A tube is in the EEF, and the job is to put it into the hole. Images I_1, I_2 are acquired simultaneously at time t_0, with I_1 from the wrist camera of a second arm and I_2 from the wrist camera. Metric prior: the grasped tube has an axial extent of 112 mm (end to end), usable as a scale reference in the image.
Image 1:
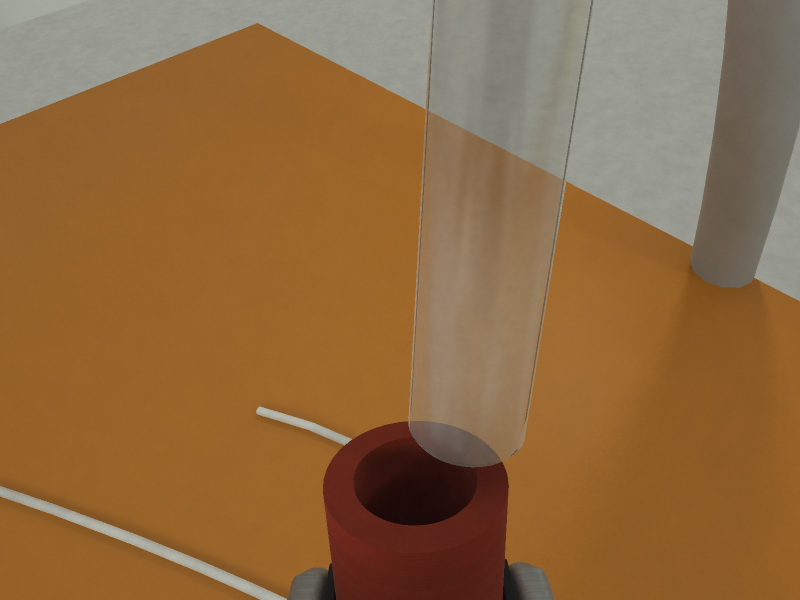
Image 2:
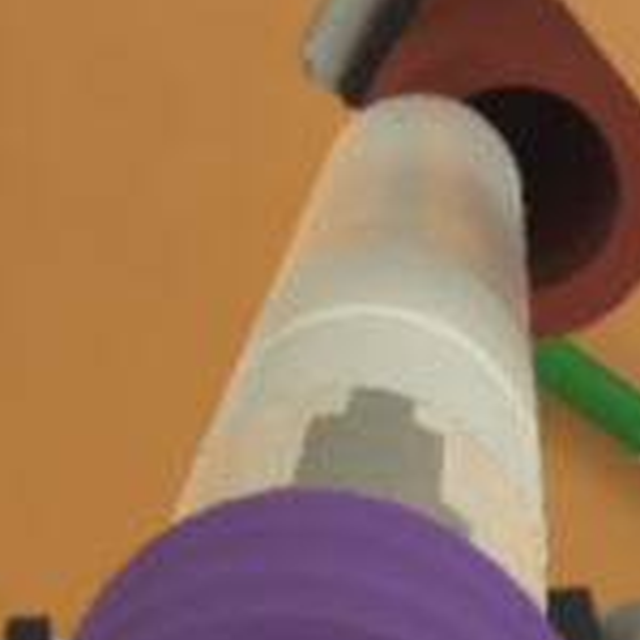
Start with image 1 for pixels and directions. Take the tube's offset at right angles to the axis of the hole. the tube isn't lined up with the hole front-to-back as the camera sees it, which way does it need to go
forward, toward the camera

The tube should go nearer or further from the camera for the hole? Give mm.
Nearer, 3.8 mm.

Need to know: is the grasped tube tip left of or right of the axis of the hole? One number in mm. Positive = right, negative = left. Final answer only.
+6.3

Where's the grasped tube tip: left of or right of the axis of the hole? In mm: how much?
right, 6.3 mm

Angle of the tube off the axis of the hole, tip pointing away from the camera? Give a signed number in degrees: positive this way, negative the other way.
-1

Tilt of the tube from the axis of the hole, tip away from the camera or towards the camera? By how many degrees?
towards, 1 deg

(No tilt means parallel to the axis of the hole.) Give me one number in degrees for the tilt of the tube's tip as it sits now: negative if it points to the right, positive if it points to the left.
+4°
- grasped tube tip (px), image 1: [465, 431]
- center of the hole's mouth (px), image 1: [415, 476]
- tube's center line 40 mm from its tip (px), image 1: [501, 92]
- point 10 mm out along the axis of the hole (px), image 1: [412, 409]
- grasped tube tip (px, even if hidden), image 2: [421, 193]
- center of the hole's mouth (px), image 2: [517, 187]
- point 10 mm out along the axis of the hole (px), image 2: [529, 217]
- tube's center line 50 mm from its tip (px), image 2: [392, 363]
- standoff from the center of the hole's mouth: 4.0 mm
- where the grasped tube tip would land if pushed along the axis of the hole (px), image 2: [419, 181]
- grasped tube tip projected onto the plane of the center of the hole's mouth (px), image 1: [465, 457]

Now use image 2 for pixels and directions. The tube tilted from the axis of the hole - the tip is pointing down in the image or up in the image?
down

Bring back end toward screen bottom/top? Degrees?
Toward screen bottom, 2°
